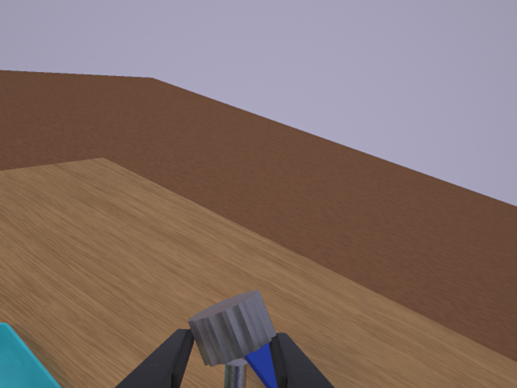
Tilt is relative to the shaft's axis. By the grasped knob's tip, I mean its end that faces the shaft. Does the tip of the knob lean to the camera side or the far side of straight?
It leans to the camera side, by 3.7°.

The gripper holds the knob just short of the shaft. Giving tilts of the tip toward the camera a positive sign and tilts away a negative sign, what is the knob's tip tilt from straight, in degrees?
+3.7°

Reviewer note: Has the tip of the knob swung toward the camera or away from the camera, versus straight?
The tip has swung 3.7° toward the camera.

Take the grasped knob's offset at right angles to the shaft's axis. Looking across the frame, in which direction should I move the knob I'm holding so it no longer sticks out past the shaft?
To the left.

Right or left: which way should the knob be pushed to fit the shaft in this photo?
It should be pushed to the left.

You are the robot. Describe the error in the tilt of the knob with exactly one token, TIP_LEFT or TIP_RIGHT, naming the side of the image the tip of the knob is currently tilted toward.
TIP_RIGHT

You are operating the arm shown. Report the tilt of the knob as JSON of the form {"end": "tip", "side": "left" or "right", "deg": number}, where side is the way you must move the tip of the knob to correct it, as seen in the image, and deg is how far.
{"end": "tip", "side": "left", "deg": 24.8}

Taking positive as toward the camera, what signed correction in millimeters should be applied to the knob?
-4.4 mm

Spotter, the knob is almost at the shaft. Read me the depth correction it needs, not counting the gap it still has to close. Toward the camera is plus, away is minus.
-4.4 mm
